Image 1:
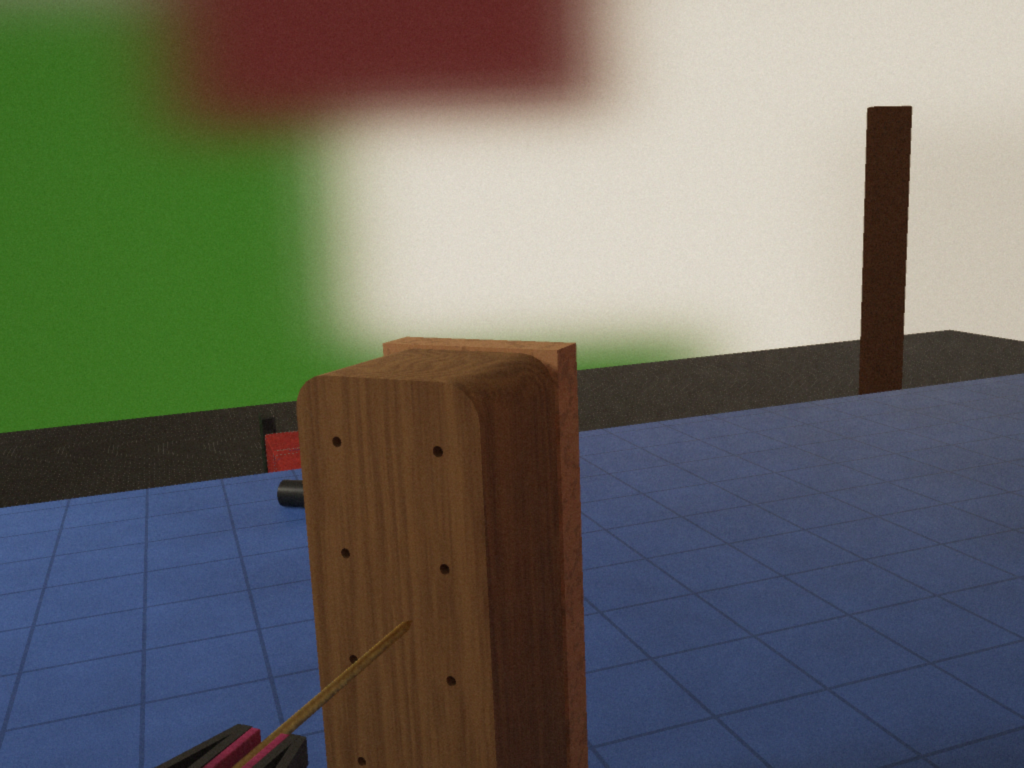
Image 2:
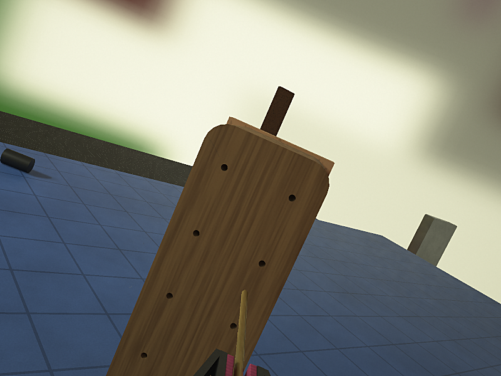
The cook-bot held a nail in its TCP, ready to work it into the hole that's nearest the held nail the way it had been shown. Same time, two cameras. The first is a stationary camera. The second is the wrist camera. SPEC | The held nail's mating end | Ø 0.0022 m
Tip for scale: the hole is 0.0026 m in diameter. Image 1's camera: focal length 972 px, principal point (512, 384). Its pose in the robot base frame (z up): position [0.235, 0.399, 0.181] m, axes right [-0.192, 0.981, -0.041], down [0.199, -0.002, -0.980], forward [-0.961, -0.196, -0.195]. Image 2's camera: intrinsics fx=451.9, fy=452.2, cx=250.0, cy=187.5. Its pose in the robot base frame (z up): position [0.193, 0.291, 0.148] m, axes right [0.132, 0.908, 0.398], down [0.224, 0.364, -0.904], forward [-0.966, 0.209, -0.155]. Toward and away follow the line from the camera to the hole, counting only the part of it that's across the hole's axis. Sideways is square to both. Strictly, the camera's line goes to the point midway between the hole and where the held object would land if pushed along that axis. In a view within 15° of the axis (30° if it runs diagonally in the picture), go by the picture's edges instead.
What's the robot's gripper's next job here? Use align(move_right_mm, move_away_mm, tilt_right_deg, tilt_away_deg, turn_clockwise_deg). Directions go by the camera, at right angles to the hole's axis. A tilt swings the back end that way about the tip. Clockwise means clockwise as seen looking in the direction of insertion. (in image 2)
align(2.5, -7.6, -6, 1, 0)
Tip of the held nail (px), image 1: (411, 620)
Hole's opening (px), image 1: (444, 569)
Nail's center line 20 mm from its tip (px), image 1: (366, 660)
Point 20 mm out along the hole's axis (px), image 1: (395, 603)
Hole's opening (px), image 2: (262, 263)
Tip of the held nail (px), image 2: (245, 289)
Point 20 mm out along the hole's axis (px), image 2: (256, 280)
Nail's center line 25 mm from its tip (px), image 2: (242, 319)
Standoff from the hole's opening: 11.4 mm
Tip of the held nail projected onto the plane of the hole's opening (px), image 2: (249, 279)
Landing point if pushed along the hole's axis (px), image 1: (439, 600)
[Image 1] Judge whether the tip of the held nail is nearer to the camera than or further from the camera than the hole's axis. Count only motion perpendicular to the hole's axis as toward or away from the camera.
Further
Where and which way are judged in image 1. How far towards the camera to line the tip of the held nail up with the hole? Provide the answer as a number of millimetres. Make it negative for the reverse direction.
6.3
